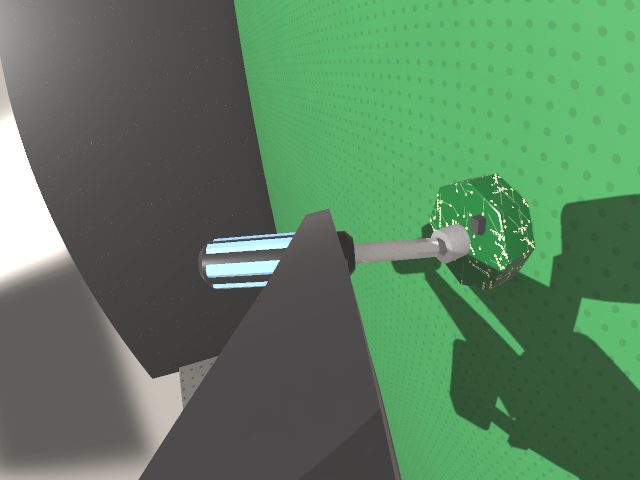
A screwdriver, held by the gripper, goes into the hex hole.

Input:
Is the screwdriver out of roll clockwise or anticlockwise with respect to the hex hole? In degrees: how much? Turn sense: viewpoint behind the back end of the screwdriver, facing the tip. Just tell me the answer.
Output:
anticlockwise, 4.8°
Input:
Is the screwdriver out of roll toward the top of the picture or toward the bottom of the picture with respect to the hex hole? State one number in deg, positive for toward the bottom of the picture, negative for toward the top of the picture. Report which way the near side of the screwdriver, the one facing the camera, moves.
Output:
-4.8
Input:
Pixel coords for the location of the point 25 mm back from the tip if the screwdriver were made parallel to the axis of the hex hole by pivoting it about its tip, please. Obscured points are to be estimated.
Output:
[388, 265]
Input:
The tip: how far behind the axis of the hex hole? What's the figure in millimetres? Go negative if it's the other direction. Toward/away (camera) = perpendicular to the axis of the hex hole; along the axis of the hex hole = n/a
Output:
-0.5
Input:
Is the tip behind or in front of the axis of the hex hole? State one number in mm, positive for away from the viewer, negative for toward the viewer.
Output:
-0.5
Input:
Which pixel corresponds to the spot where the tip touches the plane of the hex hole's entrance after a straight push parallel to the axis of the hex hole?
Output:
[441, 245]
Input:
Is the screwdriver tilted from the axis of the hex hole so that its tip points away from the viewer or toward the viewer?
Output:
toward
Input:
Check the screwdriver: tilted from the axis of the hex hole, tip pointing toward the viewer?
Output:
yes
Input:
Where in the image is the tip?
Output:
[437, 246]
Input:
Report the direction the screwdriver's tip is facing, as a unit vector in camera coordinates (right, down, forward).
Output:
[1.00, -0.08, -0.05]
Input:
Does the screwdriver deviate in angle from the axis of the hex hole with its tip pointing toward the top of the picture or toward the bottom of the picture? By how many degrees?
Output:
down, 15.5°
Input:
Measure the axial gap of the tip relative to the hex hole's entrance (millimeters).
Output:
2.3 mm
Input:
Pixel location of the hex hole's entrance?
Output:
[441, 247]
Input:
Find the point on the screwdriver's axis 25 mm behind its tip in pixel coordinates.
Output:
[380, 251]
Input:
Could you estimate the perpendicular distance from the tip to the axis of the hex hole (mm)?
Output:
0.8 mm
